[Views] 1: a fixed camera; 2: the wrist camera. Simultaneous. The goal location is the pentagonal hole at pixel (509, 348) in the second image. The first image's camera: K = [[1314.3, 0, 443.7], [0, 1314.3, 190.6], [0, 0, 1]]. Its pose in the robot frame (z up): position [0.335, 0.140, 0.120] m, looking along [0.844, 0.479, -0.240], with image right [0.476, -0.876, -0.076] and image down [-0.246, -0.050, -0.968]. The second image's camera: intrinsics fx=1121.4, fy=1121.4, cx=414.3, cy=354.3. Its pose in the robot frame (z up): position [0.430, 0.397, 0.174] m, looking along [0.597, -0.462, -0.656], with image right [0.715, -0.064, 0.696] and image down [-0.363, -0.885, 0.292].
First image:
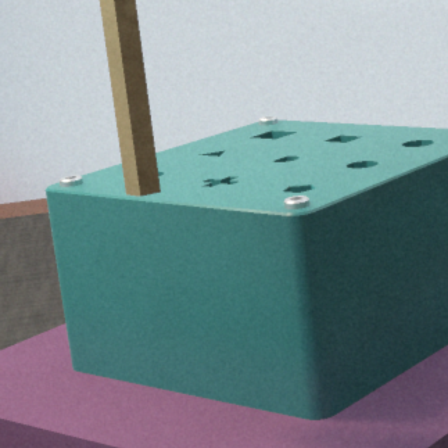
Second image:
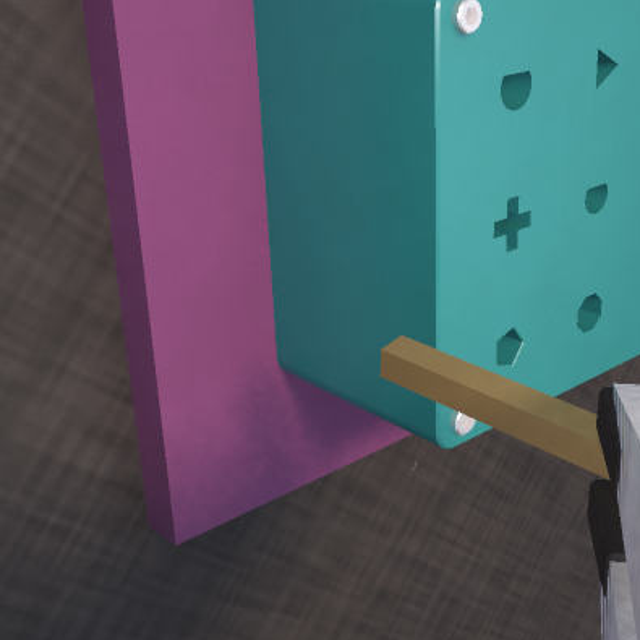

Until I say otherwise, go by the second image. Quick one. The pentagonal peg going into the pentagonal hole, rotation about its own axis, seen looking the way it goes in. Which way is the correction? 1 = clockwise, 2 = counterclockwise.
2
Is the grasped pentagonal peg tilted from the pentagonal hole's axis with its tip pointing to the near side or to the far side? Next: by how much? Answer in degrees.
0 deg
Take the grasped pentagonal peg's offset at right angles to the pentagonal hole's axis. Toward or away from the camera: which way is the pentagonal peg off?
Toward the camera
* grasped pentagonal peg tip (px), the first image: [144, 192]
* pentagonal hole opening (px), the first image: [299, 188]
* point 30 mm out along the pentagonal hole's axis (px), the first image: [285, 51]
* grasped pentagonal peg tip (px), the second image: [395, 358]
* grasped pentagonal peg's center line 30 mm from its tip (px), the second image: [549, 424]
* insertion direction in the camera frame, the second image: [-0.70, -0.29, 0.66]
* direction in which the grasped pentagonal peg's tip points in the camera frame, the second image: [-0.70, -0.29, 0.66]
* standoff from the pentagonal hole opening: 6.9 mm
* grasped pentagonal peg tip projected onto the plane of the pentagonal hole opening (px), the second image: [364, 345]
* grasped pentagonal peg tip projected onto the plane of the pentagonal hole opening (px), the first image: [149, 225]
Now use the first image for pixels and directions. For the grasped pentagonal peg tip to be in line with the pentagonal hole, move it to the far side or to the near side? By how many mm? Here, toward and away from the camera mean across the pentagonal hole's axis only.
far side, 16.7 mm
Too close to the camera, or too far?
Too close.
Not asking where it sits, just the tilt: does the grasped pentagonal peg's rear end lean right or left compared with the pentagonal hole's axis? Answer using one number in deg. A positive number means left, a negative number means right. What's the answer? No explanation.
0
